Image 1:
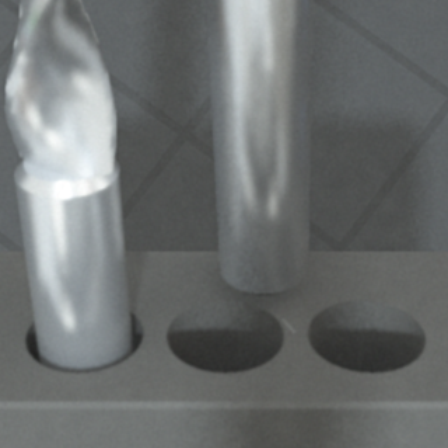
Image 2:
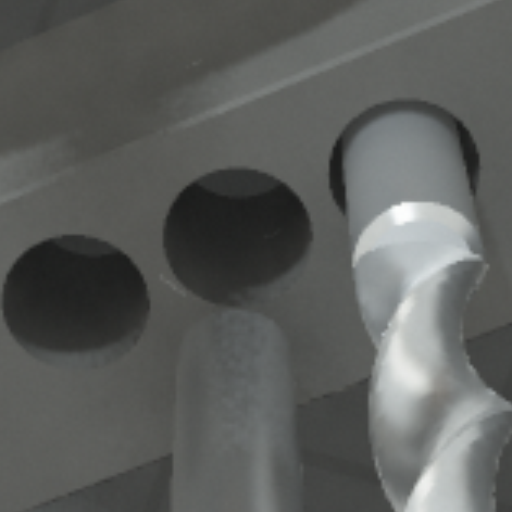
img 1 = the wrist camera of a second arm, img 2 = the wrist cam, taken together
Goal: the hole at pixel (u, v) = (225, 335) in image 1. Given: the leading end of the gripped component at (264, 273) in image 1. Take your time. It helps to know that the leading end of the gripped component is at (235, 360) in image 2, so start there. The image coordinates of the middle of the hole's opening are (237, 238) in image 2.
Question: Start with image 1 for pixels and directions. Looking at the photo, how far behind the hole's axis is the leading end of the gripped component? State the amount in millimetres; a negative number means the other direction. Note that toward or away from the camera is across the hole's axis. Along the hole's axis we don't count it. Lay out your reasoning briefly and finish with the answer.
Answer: Image 1: leading end at (264, 273), hole at (225, 335)
Image 2: leading end at (235, 360), hole at (237, 238)
Let g be the gap along the axis, d the offset away from image 1's camera, and s the offset to the right in image 1
s ≈ 4.3 mm
In image 1 it looks 7.2 mm out along the axis: 0.79 g + 0.61 d - 0.01 s = 7.2
In image 2 it looks 10.6 mm out along the axis: 0.37 g + 0.85 d + 0.36 s = 10.6
Solving: g = 1.4 mm, d = 10.0 mm
=> +10.0
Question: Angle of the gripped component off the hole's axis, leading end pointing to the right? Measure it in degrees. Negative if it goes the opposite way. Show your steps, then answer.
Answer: Leading end at (264, 273)
30 mm back along its center line: (259, 28)
If it were straight, that would be at (270, 21)
The difference has a component of 10.6 px to the left
At about 10.18 px/mm, that's 10.6 / 10.18 = 1.0 mm
Its rear end leans asin(1.0 / 30) = 2° that way, so its leading end points to the right
=> +2
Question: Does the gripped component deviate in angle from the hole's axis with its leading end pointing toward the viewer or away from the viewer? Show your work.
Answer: If it were straight, the gripped component would be seen about 56° from end-on
It's seen about 53° from end-on
Its rear end leans 56 - 53 = 3° toward the viewer, so its leading end points away from the viewer
=> away
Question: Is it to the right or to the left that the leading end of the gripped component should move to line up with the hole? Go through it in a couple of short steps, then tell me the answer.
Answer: Leading end at (264, 273), hole at (225, 335)
Gap along the axis ≈ 1.5 mm
Pushed straight in, it lands at (264, 283)
Its miss has a component of 37.9 px to the right
Scale that way ≈ 8.83 px/mm
Offset = 37.9 / 8.83 = 4.3 mm
=> left
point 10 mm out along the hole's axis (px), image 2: (237, 284)
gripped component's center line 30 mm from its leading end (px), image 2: (238, 501)
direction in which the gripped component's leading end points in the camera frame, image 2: [-0.01, -0.41, 0.91]
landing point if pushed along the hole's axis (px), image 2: (235, 352)
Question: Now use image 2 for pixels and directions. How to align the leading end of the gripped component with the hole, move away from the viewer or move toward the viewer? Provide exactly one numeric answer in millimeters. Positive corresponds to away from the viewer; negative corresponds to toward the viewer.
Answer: -10.8
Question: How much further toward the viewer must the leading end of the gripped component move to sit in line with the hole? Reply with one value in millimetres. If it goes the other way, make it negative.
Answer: +10.8
